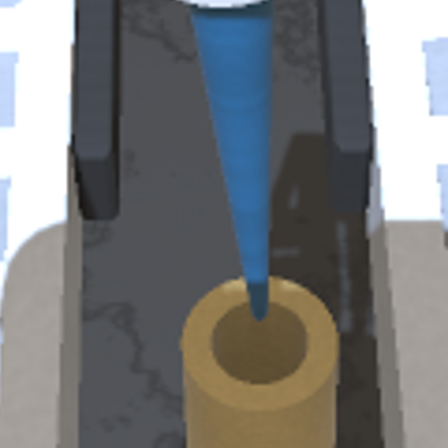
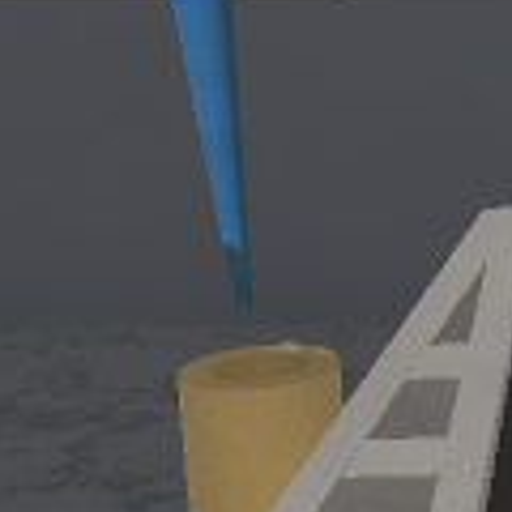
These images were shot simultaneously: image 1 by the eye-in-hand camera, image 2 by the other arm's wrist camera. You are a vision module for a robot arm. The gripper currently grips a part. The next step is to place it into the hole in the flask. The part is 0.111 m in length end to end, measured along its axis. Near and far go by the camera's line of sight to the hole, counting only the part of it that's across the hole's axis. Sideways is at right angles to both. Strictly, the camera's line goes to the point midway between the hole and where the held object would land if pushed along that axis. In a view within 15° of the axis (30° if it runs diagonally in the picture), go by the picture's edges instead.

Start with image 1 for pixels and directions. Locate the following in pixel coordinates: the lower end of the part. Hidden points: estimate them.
(259, 313)
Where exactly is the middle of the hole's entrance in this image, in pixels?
(259, 341)
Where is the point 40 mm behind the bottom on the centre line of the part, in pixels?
(233, 20)
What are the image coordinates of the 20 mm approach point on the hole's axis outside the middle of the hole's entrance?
(258, 210)
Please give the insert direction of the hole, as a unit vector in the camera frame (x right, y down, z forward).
[0.02, 0.77, 0.64]
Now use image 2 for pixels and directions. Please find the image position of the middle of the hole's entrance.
(259, 366)
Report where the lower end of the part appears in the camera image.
(245, 306)
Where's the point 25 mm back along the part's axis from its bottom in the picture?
(210, 49)
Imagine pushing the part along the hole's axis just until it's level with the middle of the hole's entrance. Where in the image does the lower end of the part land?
(250, 370)
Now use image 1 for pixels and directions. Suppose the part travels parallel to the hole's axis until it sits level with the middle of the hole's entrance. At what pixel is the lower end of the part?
(260, 353)
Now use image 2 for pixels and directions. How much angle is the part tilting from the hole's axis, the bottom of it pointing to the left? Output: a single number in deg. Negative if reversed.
-2.4
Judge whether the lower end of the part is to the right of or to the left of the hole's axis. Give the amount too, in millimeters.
left, 0.8 mm
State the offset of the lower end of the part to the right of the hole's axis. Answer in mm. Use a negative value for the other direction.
-0.8
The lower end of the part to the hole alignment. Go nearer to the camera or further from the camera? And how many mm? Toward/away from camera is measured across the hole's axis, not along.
further, 1.0 mm
